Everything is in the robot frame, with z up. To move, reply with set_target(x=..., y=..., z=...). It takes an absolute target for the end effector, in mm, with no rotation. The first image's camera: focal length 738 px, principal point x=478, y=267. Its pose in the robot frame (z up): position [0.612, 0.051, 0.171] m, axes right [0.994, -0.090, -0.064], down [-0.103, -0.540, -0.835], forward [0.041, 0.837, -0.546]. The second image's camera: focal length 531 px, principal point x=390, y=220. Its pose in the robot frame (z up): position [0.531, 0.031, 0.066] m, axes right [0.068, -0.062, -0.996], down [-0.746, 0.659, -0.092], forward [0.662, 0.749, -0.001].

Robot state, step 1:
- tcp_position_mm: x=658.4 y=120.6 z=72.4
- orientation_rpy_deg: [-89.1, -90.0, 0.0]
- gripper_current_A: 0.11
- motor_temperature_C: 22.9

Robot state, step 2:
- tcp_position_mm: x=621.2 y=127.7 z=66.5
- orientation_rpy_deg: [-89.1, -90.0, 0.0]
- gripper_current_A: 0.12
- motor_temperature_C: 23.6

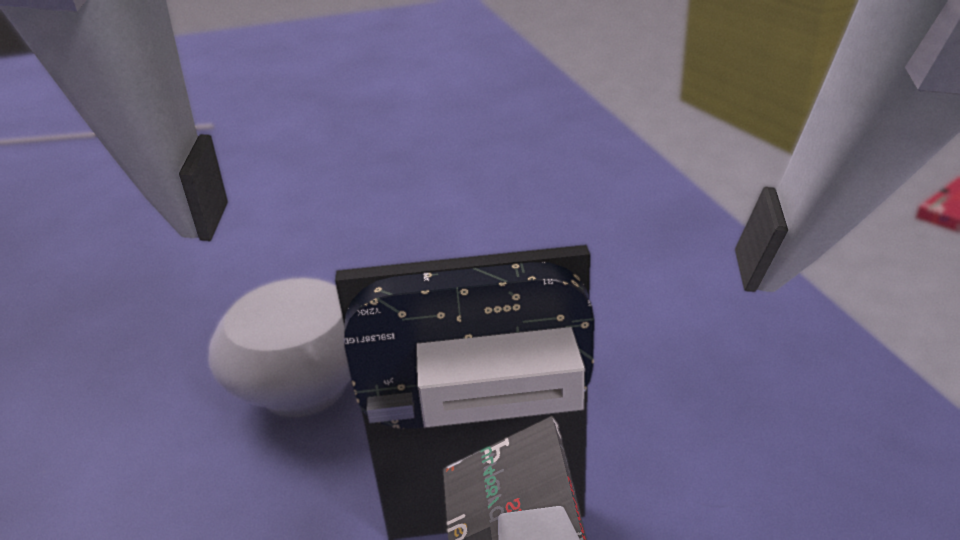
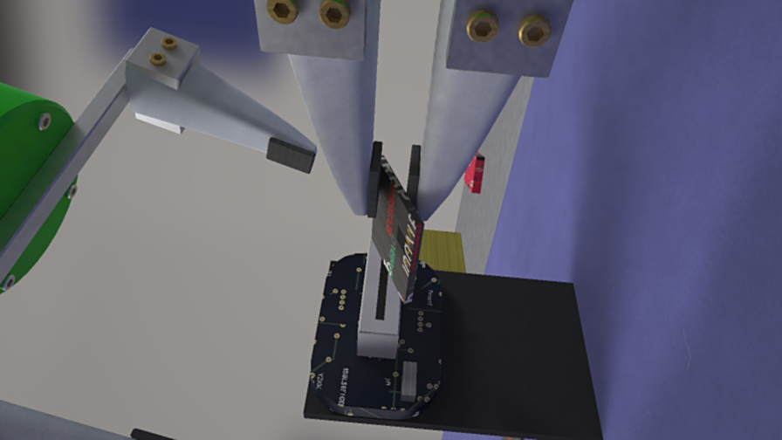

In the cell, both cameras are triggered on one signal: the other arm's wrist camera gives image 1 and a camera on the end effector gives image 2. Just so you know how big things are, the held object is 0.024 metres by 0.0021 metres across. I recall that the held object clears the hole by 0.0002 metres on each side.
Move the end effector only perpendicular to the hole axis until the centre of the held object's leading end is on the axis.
set_target(x=623.3, y=127.7, z=68.2)
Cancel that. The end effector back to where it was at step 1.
set_target(x=658.4, y=120.6, z=72.4)
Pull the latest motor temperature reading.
23.6 C
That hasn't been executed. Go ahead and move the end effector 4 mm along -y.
set_target(x=621.2, y=123.7, z=66.5)
